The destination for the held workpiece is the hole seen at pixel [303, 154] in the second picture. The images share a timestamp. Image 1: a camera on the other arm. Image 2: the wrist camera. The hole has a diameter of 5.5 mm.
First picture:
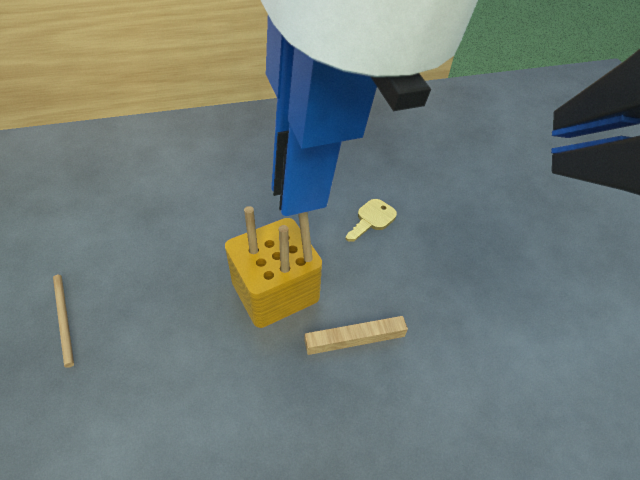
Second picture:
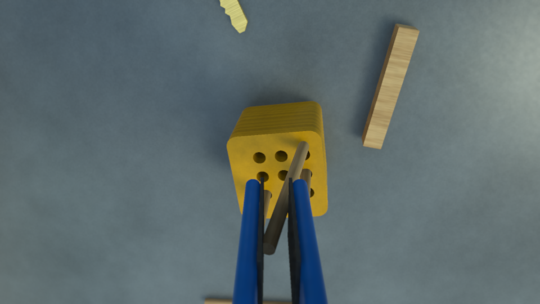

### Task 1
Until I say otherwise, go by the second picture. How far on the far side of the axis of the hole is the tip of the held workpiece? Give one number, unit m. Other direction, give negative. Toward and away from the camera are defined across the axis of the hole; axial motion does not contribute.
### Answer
-0.004
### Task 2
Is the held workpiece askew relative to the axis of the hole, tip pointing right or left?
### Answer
right
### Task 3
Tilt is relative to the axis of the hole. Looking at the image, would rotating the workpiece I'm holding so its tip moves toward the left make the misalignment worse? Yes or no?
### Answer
No
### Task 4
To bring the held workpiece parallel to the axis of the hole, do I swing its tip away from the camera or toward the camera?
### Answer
away
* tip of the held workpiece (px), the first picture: [308, 258]
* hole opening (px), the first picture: [300, 261]
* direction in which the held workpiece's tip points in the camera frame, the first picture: [0.06, 0.71, 0.70]
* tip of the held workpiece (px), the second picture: [303, 146]
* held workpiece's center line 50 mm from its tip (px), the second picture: [275, 226]
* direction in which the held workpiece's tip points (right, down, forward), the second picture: [0.24, -0.50, 0.83]
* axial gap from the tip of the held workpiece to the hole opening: 0.000 m
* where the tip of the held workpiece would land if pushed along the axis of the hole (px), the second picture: [303, 145]
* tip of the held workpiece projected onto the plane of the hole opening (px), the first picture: [308, 259]
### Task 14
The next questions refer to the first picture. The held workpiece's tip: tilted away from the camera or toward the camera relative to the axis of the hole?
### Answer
toward
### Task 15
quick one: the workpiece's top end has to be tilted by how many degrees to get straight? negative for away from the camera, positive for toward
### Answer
+6°
